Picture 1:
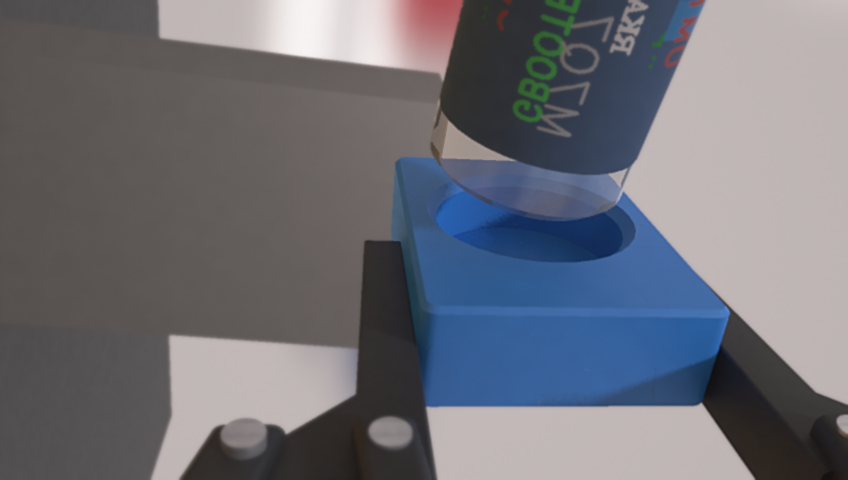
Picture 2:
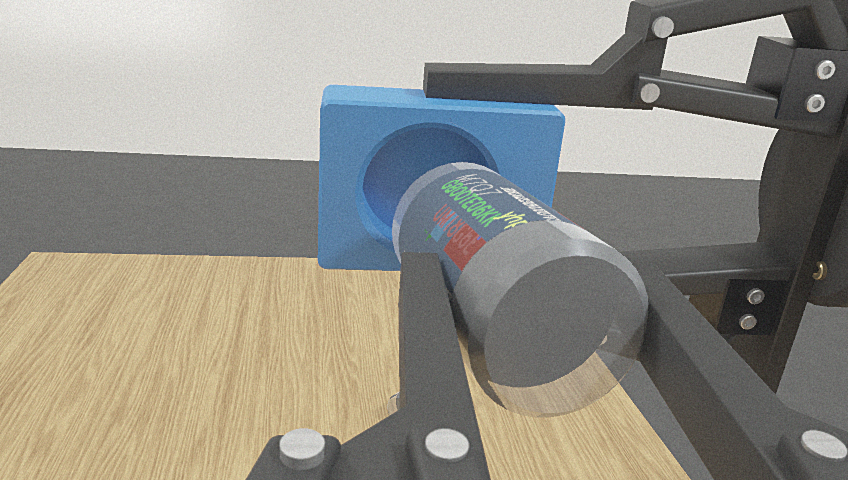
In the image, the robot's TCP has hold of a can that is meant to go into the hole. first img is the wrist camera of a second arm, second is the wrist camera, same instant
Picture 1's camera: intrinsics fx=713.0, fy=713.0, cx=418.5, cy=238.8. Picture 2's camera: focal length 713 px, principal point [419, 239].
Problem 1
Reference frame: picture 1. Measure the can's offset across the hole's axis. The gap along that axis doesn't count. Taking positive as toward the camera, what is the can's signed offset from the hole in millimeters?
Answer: +6.4 mm
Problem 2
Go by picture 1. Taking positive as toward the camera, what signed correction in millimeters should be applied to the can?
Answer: -6.4 mm
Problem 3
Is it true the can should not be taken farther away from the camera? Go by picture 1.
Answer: No
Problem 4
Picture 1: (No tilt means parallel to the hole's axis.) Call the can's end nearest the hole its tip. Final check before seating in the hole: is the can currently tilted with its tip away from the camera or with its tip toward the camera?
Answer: It is tilted with its tip 6.6° away from the camera.
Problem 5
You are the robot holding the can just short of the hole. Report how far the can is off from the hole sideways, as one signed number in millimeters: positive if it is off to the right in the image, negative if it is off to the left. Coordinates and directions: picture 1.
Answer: -2.3 mm
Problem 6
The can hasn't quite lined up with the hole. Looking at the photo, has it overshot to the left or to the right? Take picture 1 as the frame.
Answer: It has overshot to the left.
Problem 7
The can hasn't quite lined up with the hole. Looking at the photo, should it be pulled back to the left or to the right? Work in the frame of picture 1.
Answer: It should be pulled back to the right.
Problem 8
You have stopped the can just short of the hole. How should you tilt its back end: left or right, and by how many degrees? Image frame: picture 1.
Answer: Left, 9.1°
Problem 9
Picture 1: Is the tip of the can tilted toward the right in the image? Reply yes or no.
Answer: no
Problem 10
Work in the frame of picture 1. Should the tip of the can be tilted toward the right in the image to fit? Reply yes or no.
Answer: yes
